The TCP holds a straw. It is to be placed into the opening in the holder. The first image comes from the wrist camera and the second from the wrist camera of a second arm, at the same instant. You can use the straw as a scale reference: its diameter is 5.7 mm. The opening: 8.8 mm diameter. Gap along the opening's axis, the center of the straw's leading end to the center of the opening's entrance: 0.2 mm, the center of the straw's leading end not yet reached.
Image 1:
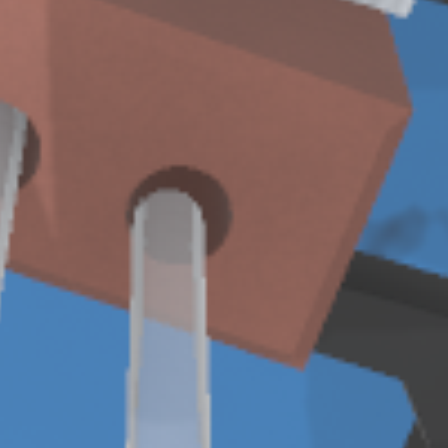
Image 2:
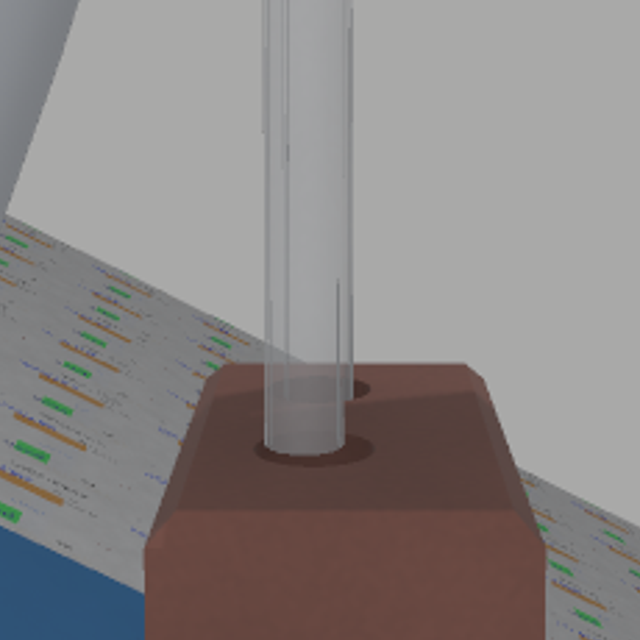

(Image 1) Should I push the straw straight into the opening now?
Yes. It's lined up and straight, so guide it straight in.
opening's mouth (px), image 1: (179, 215)
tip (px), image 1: (168, 221)
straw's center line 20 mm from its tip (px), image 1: (168, 328)
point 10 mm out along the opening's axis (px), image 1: (179, 266)
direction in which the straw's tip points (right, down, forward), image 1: [-0.01, -0.25, 0.97]
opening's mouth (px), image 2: (314, 448)
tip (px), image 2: (304, 443)
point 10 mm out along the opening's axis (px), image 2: (314, 311)
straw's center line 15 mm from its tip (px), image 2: (304, 238)
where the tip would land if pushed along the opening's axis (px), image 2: (304, 445)
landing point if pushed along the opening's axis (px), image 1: (168, 221)
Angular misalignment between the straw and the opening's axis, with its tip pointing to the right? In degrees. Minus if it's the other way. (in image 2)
-0.1
